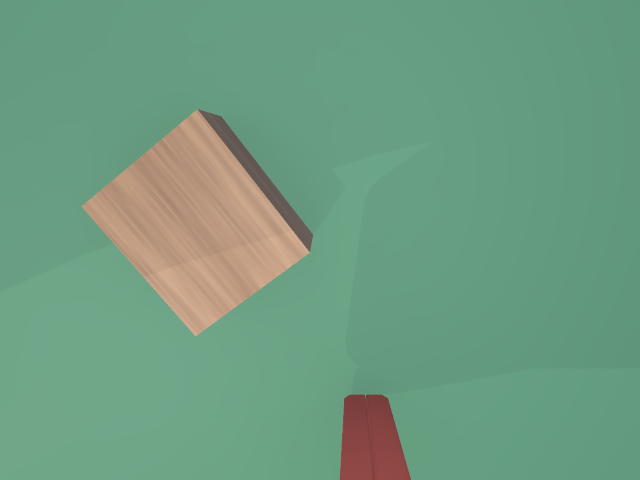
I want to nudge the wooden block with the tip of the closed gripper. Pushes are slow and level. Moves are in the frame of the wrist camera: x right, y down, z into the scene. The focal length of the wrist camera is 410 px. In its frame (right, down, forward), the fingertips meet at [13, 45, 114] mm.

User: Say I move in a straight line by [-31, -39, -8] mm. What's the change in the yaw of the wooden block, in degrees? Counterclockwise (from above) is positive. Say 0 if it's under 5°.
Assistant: 0
